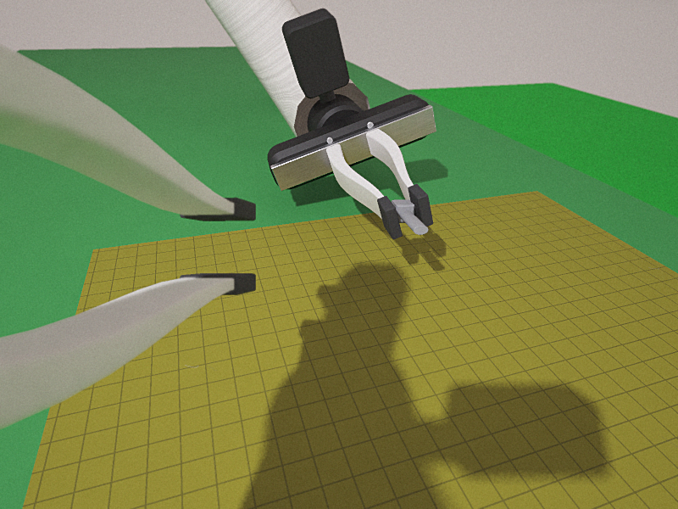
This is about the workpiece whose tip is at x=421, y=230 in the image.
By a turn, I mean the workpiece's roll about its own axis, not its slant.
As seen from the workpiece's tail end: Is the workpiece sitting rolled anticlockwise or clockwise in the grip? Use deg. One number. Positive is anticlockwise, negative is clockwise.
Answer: 19
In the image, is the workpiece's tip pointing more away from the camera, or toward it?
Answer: toward
